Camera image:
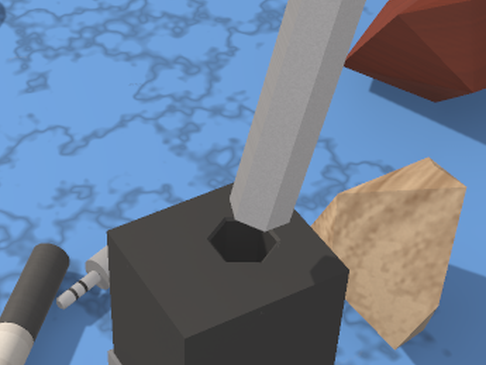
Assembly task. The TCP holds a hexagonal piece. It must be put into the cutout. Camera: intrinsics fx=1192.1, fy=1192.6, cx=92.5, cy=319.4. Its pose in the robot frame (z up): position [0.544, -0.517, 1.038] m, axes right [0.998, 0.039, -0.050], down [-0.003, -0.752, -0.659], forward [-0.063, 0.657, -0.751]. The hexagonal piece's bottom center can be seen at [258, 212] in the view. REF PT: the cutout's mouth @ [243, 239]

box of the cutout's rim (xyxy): [212, 218, 275, 260]
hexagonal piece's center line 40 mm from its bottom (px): [320, 19]
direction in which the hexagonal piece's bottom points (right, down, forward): [-0.15, 0.71, 0.69]
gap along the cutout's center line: 10.8 mm
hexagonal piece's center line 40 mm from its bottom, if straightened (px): [272, 28]
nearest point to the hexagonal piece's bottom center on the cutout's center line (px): [246, 197]
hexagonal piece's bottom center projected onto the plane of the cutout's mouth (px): [255, 254]
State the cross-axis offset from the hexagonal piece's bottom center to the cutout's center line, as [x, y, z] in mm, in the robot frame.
[-2.0, 4.1, 0.0]
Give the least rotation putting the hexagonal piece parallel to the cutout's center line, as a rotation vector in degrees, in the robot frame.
[5, -11, 0]
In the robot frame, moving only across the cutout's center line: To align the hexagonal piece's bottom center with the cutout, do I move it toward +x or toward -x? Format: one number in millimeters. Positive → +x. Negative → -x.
-2.0
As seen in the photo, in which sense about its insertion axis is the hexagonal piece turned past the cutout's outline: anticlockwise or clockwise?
clockwise
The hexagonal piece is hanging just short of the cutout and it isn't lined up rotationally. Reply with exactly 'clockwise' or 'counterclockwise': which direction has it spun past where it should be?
clockwise
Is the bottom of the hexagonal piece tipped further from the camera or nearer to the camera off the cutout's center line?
nearer
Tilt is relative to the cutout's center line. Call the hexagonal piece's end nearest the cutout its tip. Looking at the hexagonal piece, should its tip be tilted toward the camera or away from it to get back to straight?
away
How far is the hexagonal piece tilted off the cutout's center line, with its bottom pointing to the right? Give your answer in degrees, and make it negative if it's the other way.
-11
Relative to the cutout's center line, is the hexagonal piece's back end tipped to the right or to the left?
right
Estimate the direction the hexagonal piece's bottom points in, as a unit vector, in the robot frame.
[-0.20, -0.09, -0.98]
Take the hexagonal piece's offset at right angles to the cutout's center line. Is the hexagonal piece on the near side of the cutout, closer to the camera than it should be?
Yes
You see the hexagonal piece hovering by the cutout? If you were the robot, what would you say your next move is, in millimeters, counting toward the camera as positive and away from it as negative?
-3.9 mm
